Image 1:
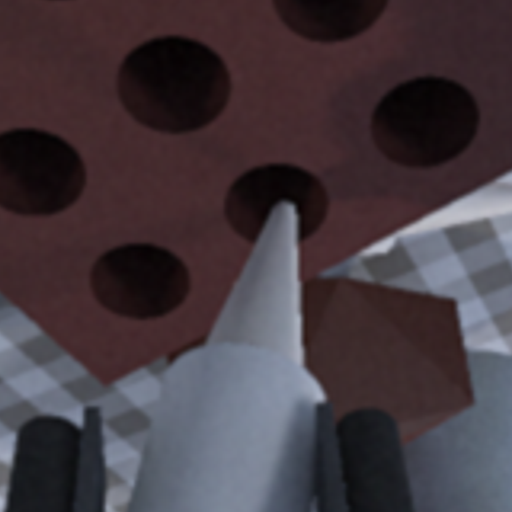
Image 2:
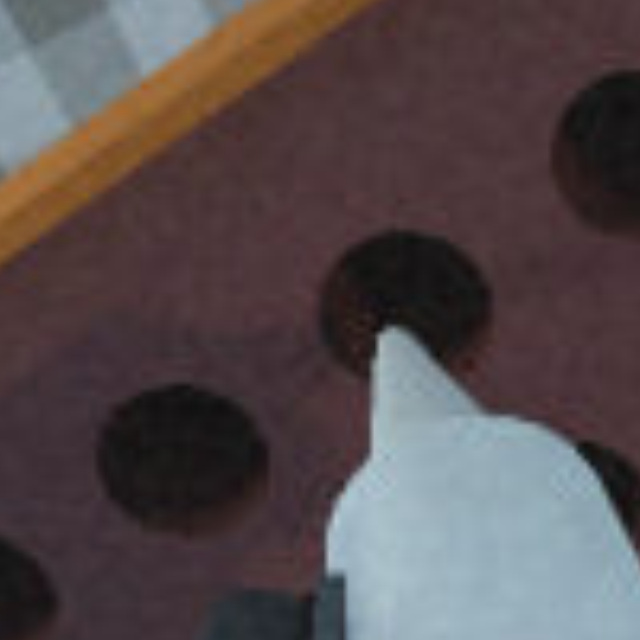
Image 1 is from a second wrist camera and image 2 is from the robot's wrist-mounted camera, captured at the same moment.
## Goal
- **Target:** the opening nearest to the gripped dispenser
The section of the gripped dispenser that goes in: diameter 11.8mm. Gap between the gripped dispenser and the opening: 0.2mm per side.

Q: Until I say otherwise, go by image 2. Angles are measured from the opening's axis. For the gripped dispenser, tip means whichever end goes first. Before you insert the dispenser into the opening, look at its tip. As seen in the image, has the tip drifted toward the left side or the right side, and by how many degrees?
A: The left side, 10.5 degrees
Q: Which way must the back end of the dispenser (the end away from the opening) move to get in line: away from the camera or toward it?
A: Away from the camera
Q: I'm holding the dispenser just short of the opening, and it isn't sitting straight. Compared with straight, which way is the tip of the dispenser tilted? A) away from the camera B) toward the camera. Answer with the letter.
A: A
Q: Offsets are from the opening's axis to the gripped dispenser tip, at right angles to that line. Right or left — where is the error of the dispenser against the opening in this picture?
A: Left
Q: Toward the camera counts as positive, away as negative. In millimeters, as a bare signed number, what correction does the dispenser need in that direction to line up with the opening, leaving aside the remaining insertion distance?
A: 1
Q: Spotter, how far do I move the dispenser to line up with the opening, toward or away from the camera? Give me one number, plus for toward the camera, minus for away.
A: +1 mm
